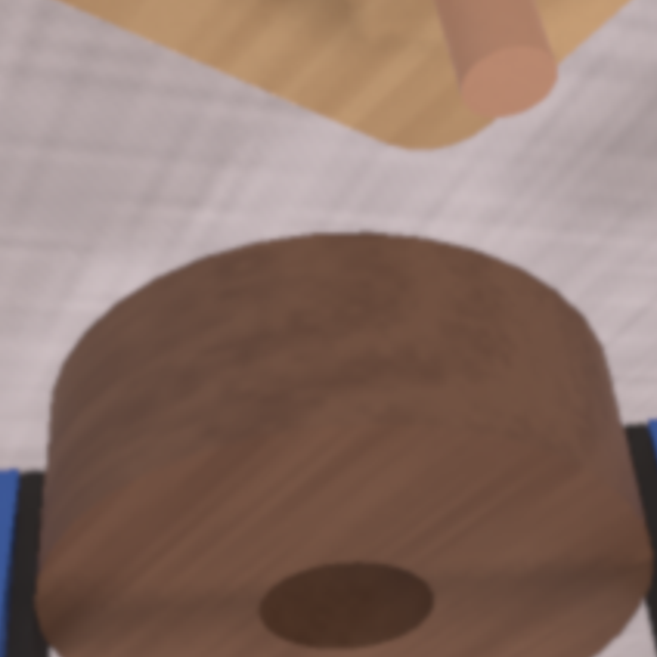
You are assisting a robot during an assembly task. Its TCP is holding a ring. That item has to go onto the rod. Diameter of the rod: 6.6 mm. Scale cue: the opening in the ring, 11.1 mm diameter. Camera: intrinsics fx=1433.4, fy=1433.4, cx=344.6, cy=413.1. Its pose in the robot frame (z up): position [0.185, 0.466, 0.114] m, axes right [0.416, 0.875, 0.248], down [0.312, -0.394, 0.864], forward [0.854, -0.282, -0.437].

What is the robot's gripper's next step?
Swing the ring's tail end 5 degrees right and 8 degrees away from the camera, pivoting on its leading end. Move the ring 17.2 mm right and 12.4 mm toward the camera. Then push it straight on.
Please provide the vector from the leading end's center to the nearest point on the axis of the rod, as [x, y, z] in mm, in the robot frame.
[-7.5, 19.9, 0.1]
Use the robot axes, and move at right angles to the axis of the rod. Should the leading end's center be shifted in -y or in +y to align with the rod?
+y
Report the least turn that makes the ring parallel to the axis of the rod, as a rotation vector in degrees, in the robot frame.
[-2, 9, 0]
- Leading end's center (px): (332, 425)
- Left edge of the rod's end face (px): (461, 96)
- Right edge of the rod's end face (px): (558, 70)
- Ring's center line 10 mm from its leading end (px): (342, 548)
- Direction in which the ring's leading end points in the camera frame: [-0.07, -0.79, 0.60]
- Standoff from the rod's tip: 14.8 mm
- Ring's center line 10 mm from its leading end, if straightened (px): (358, 554)
